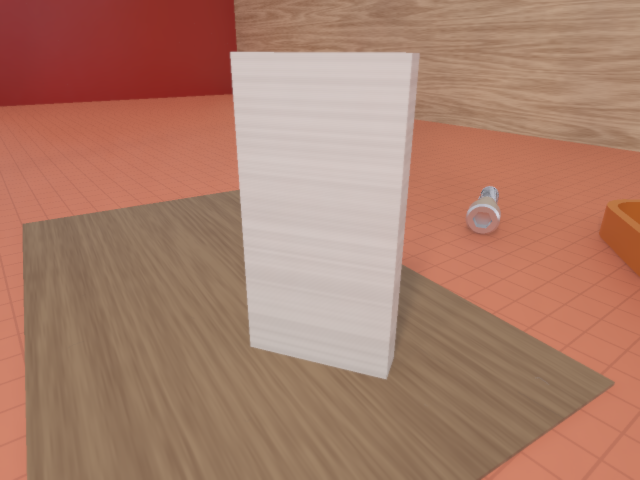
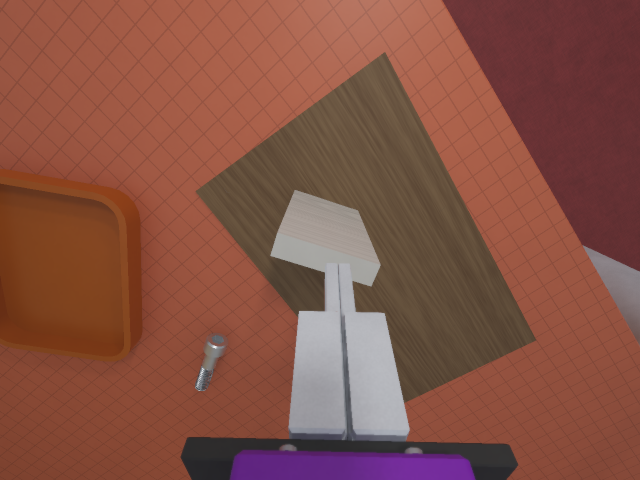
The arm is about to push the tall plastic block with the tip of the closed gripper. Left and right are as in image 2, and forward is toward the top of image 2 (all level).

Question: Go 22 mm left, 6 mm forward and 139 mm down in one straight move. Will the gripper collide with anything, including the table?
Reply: Yes
